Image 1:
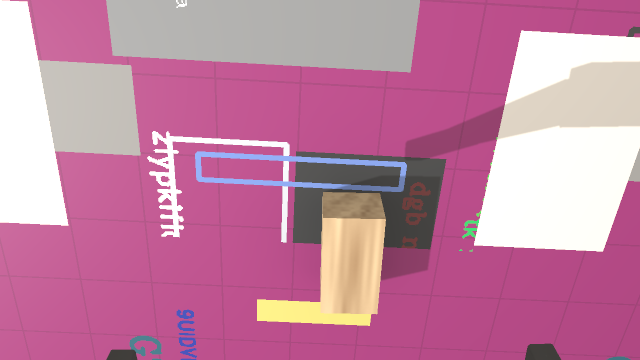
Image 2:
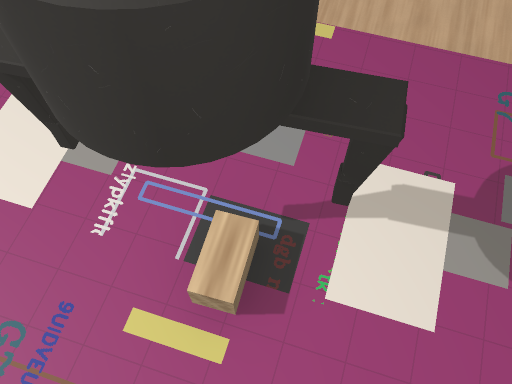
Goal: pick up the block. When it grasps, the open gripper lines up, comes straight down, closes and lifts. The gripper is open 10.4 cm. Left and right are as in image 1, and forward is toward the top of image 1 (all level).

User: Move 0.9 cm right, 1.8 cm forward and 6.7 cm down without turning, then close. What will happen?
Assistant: The fingers miss it, and close on air.
